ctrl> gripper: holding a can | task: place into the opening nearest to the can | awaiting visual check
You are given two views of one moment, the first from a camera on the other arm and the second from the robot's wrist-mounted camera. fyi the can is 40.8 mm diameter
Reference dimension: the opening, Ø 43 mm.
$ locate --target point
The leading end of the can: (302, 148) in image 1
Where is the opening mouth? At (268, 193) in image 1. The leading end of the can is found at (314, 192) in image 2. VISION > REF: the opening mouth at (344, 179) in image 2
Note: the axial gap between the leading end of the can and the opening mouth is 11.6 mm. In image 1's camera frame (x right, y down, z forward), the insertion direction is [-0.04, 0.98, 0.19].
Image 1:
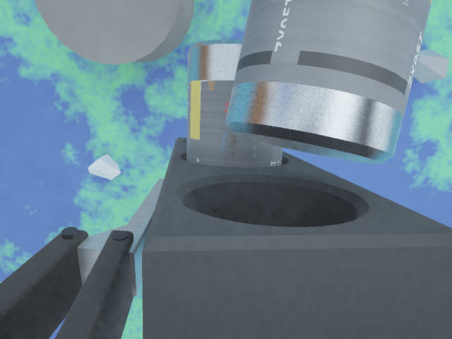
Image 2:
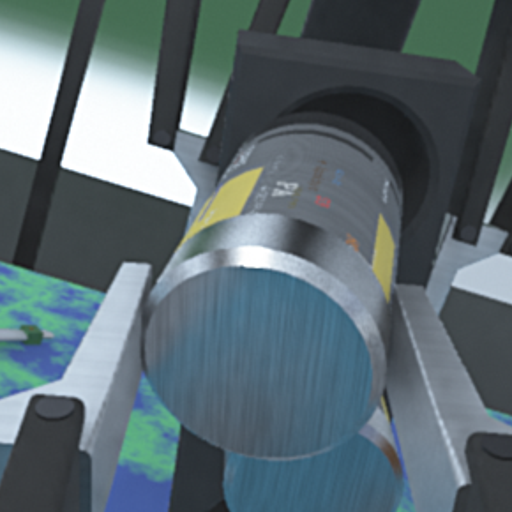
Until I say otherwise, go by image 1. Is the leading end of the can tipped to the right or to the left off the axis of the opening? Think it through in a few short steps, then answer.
Leading end at (302, 148)
30 mm back along its center line: (330, 29)
If it were straight, that would be at (313, 21)
The difference has a component of 19.0 px to the right
At about 4.3 px/mm, that's 19.0 / 4.3 = 4.4 mm
Its rear end leans asin(4.4 / 30) = 8° that way, so its leading end points to the left
Final answer: left
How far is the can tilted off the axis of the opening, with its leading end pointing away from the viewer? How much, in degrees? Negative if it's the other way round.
-9
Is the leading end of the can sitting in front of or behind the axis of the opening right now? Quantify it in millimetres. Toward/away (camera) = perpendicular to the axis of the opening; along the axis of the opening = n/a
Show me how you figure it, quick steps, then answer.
Image 1: leading end at (302, 148), opening at (268, 193)
Image 2: leading end at (314, 192), opening at (344, 179)
Let g be the gap along the axis, d the offset away from image 1's camera, and s the offset to the right in image 1
s ≈ 7.7 mm
In image 1 it looks 11.9 mm out along the axis: 0.97 g + 0.25 d - 0.01 s = 11.9
In image 2 it looks -7.5 mm across the axis (right is positive): -0.74 d - 0.68 s = -7.5
Solving: g = 11.6 mm, d = 3.1 mm
Final answer: 3.1 mm behind
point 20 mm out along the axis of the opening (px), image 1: (273, 113)
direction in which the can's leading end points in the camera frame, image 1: [-0.21, 0.98, 0.06]
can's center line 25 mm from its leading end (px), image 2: (298, 239)
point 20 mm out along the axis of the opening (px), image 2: (353, 207)
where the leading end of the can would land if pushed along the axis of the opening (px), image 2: (310, 177)
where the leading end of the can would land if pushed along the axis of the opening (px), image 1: (298, 192)
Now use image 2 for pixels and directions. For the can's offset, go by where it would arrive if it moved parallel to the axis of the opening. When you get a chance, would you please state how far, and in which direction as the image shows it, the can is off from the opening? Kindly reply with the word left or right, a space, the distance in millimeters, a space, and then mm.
left 7.7 mm
